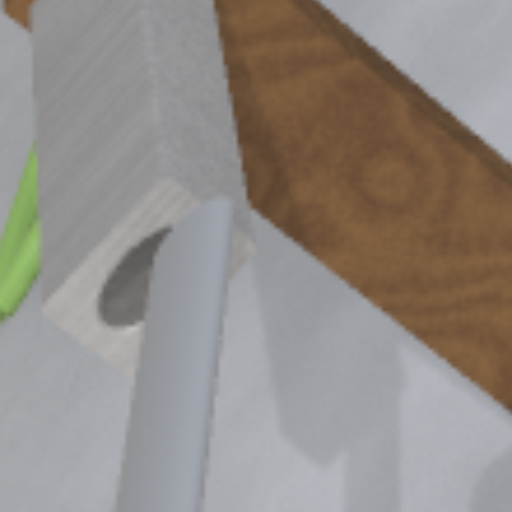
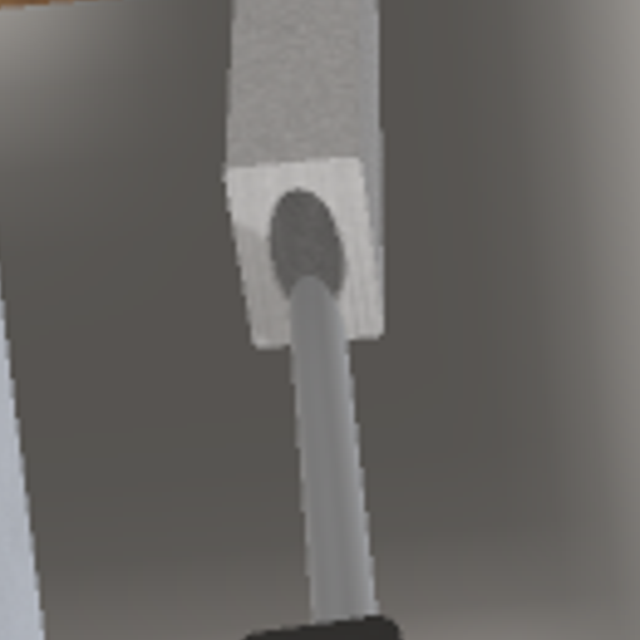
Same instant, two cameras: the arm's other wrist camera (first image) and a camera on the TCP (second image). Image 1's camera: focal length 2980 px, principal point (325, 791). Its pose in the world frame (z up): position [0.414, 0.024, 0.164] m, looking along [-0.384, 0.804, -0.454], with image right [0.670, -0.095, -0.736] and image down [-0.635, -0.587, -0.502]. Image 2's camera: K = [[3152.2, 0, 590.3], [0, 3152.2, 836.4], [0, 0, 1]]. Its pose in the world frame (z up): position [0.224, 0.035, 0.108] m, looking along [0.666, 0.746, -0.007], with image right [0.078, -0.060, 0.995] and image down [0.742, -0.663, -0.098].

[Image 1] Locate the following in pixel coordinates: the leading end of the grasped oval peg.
(194, 241)
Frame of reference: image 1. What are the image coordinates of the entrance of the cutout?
(149, 279)
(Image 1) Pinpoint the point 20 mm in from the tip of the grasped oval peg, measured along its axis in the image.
(175, 380)
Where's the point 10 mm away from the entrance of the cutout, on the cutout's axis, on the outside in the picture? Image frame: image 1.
(155, 340)
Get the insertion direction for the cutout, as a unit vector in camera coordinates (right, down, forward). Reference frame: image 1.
[-0.10, -0.59, 0.80]
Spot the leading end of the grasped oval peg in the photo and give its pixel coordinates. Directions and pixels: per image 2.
(318, 332)
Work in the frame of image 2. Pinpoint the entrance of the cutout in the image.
(306, 254)
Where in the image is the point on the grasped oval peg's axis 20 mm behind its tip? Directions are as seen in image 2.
(330, 461)
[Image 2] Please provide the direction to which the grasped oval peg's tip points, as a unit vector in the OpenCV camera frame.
[-0.11, -0.56, 0.82]
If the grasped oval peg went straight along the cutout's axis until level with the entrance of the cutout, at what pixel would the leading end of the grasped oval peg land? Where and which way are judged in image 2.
(318, 316)
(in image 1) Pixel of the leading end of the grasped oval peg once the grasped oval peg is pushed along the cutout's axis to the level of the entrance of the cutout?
(192, 229)
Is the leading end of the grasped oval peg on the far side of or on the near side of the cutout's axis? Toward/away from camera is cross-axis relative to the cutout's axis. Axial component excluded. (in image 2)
far side
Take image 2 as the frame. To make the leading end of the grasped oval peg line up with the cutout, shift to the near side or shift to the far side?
near side
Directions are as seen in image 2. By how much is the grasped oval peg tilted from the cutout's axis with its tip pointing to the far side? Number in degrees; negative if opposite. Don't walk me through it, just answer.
+7.4
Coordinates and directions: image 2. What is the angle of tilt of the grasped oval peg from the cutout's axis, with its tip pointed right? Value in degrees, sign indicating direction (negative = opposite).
-2.5
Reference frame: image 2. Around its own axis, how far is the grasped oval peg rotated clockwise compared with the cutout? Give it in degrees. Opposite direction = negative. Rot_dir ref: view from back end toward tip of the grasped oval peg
-3.1
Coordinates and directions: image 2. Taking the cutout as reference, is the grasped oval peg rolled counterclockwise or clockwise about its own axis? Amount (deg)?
3.1° counterclockwise
